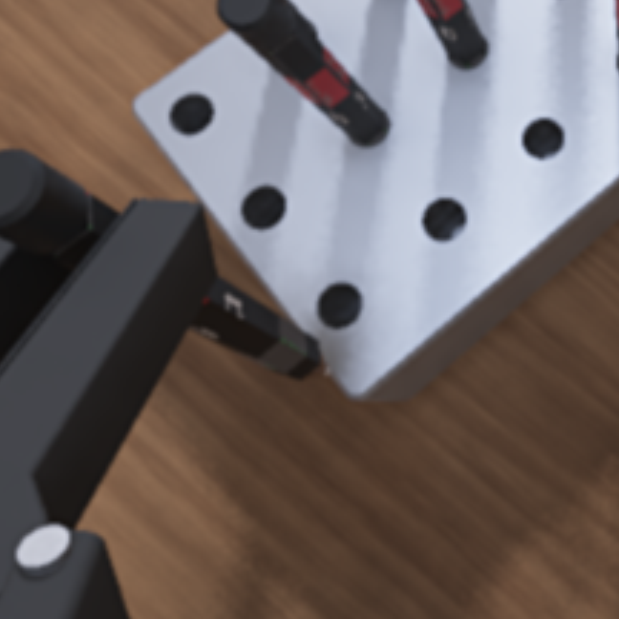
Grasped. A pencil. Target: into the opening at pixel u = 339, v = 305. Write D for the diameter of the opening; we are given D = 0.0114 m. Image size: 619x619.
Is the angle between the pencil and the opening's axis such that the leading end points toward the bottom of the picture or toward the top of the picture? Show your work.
Leading end at (326, 372)
50 mm back along its center line: (250, 329)
If it were straight, that would be at (257, 366)
The difference has a component of 37.0 px toward the top of the picture
At about 5.34 px/mm, that's 37.0 / 5.34 = 6.9 mm
Its back end leans asin(6.9 / 50) = 8° that way, so its leading end points toward the bottom of the picture
Answer: down

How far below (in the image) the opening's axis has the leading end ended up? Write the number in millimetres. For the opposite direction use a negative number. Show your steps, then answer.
Leading end at (326, 372), opening at (339, 305)
Gap along the axis ≈ 5.6 mm
Pushed straight in, it lands at (332, 373)
Its miss has a component of 68.3 px toward the bottom of the picture
Scale that way ≈ 4.26 px/mm
Offset = 68.3 / 4.26 = 16.0 mm
Answer: +16.0

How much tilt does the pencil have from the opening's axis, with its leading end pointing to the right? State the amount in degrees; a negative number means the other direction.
+3
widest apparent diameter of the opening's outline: 49 px
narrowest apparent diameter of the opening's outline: 44 px
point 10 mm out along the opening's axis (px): (328, 301)
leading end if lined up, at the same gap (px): (333, 303)
